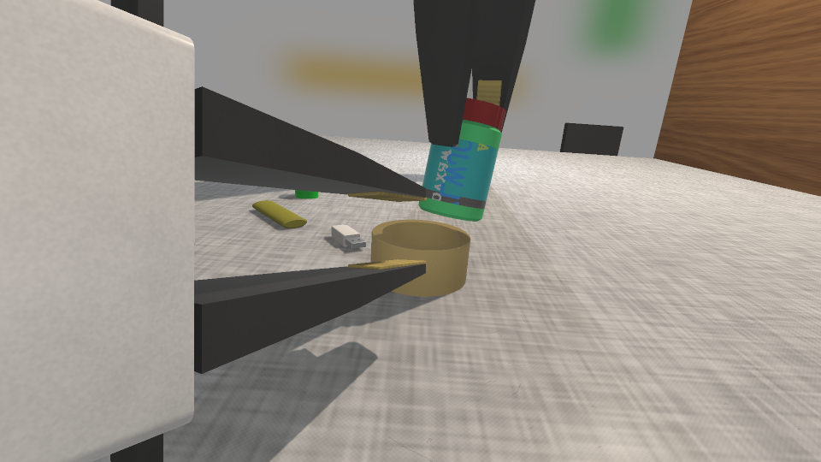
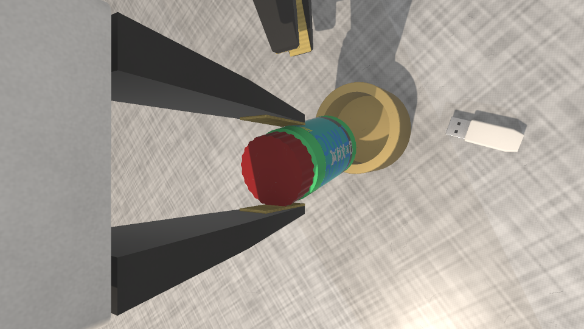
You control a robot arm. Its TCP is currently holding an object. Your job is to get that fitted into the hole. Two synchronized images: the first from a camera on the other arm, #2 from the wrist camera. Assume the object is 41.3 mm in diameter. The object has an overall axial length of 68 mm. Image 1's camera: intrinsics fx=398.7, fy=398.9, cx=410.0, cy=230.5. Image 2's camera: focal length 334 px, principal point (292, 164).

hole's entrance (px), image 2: (353, 128)
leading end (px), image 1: (449, 214)
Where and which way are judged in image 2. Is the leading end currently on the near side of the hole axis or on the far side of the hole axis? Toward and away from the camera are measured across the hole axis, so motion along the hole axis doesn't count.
far side
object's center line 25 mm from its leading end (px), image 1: (458, 175)
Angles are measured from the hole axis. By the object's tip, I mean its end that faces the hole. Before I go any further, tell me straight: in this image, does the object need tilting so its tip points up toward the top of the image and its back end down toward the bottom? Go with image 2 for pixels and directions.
No
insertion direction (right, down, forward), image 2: [0.54, -0.05, 0.84]
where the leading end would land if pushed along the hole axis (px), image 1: (447, 234)
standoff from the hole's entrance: 13.4 mm
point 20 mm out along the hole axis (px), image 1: (423, 203)
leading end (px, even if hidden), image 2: (328, 145)
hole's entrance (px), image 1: (421, 233)
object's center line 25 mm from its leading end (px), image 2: (311, 153)
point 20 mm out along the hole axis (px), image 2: (341, 127)
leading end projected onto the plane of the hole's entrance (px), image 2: (337, 145)
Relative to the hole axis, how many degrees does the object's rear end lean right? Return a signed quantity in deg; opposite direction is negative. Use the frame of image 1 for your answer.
7
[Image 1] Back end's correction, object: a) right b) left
b
